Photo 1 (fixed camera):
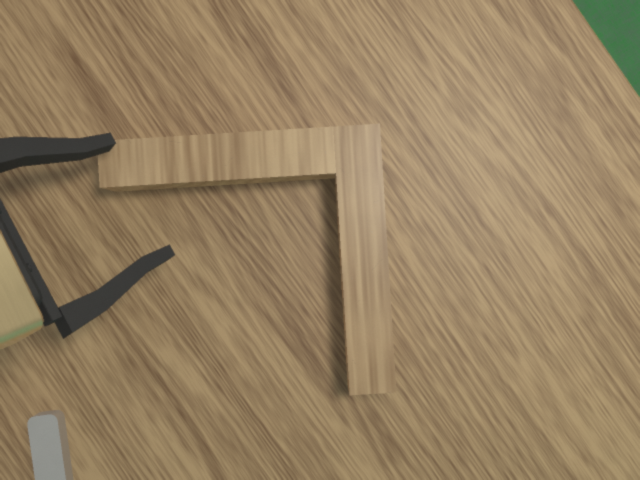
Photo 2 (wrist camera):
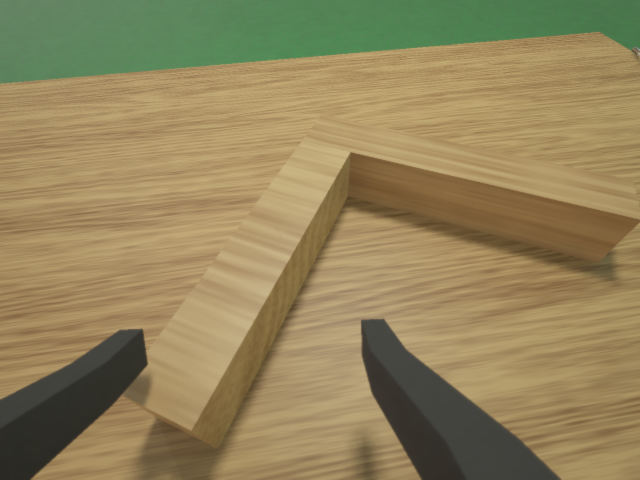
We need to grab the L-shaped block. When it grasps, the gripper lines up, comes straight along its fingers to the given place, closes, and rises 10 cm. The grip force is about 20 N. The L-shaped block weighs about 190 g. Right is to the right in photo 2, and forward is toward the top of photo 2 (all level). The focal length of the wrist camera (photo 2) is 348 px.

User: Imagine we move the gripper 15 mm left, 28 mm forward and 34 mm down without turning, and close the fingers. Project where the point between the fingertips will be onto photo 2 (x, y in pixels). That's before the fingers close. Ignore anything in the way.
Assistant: (239, 313)

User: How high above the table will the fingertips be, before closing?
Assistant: 12 mm

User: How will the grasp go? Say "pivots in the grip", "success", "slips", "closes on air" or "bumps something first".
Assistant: success
